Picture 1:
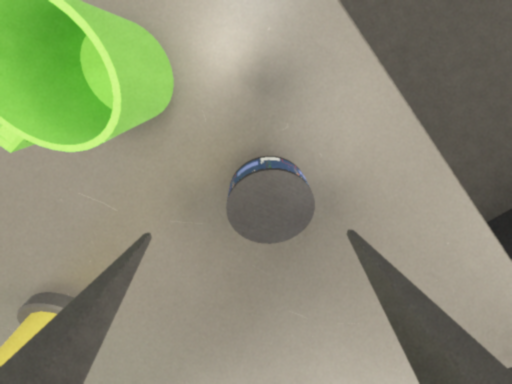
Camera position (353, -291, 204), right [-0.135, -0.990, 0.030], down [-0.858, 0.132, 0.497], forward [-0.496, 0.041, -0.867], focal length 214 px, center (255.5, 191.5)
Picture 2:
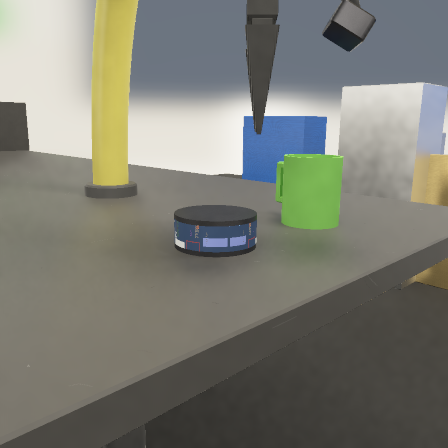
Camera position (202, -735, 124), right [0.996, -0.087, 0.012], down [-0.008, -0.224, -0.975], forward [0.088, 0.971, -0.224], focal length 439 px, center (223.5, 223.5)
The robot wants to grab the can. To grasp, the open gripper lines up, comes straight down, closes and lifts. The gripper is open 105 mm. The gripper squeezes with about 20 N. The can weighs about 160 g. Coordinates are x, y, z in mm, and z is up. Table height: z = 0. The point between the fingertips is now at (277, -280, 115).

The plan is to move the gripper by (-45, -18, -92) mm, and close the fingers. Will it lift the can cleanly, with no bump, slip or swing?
Yes
